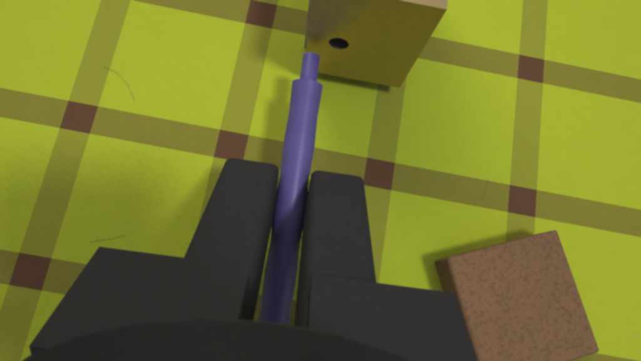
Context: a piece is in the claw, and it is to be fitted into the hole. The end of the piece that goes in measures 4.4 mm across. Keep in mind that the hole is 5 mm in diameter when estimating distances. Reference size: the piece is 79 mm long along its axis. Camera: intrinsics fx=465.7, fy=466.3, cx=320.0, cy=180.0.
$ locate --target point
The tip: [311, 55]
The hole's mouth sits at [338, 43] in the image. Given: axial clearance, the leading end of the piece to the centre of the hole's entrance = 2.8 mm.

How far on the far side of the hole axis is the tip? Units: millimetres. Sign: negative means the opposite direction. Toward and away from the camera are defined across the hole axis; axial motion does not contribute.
3.3

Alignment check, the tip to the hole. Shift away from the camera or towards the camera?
towards

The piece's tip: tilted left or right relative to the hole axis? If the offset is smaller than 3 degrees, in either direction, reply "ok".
ok

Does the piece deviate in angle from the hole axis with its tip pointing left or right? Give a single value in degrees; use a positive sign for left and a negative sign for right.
2

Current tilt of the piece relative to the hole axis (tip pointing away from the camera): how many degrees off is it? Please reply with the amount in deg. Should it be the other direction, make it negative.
-6
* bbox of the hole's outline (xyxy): [329, 38, 348, 48]
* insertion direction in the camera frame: [0.15, -0.96, 0.24]
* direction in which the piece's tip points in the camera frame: [0.13, -0.98, 0.14]
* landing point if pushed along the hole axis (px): [313, 45]
